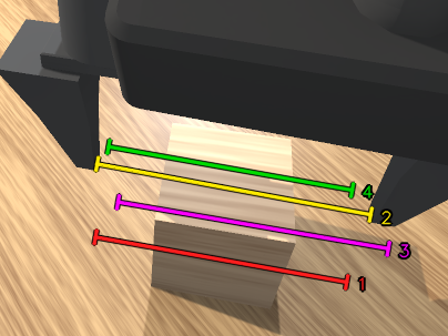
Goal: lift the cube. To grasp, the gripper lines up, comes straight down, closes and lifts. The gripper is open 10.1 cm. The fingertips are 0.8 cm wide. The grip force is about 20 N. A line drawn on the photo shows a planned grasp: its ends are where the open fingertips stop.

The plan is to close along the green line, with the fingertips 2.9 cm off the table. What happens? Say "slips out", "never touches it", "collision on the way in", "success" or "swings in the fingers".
success
